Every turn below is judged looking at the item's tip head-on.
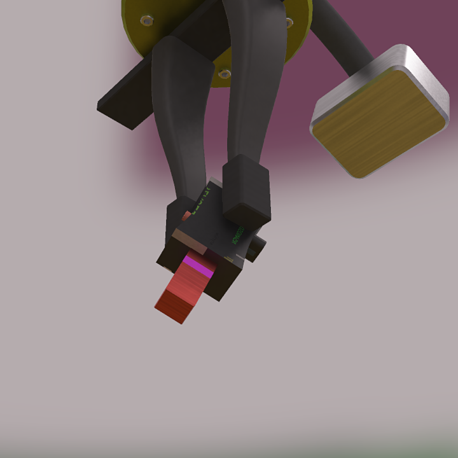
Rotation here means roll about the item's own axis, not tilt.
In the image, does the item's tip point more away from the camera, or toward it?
Toward

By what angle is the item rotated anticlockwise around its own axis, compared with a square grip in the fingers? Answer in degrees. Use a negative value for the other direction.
19

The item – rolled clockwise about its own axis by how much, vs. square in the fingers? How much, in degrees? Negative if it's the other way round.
-19
